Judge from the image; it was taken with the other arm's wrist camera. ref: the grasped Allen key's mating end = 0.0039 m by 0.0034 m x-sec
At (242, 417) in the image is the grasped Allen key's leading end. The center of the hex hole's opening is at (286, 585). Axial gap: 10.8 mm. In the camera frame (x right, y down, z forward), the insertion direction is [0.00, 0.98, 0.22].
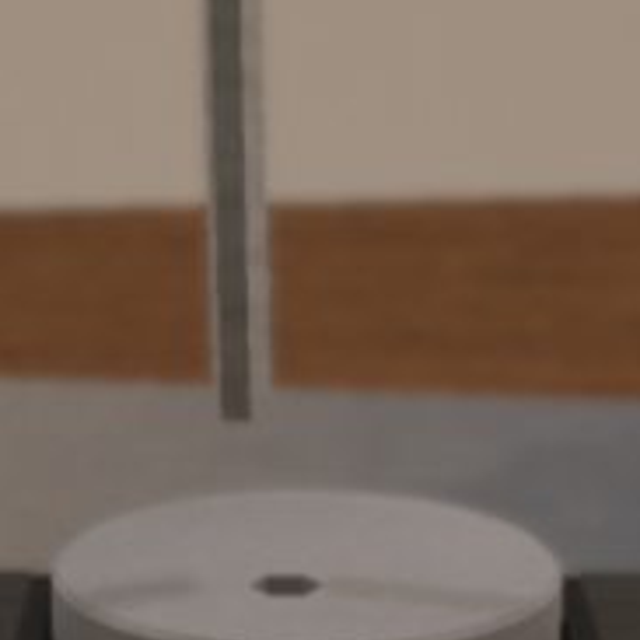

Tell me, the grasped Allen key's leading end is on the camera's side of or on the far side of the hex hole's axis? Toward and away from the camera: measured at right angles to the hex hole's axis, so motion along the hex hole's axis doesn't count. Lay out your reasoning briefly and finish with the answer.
Tip at (242, 417), hex hole at (286, 585)
Gap along the axis ≈ 10.8 mm
Pushed straight in, it lands at (242, 576)
Its miss has a component of 9.0 px away from the camera
Scale that way ≈ 4.94 px/mm
Offset = 9.0 / 4.94 = 1.8 mm
So: far side

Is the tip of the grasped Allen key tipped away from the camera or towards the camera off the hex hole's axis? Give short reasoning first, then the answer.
If it were straight, the grasped Allen key would be seen about 76° from end-on
It's seen about 73° from end-on
Its back end leans 76 - 73 = 3° towards the camera, so its tip points away from the camera
So: away

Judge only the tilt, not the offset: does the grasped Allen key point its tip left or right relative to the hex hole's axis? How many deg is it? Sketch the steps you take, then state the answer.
Tip at (242, 417)
20 mm back along its center line: (234, 106)
If it were straight, that would be at (241, 104)
The difference has a component of 6.8 px left
At about 16.15 px/mm, that's 6.8 / 16.15 = 0.4 mm
Its back end leans asin(0.4 / 20) = 1° that way, so its tip points right
So: 1° right

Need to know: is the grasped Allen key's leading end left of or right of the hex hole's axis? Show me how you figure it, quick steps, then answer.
Tip at (242, 417), hex hole at (286, 585)
Gap along the axis ≈ 10.8 mm
Pushed straight in, it lands at (242, 576)
Its miss has a component of 43.4 px left
Scale that way ≈ 15.39 px/mm
Offset = 43.4 / 15.39 = 2.8 mm
So: left
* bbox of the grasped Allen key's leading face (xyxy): [213, 409, 270, 425]
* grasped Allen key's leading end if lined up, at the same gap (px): (286, 423)
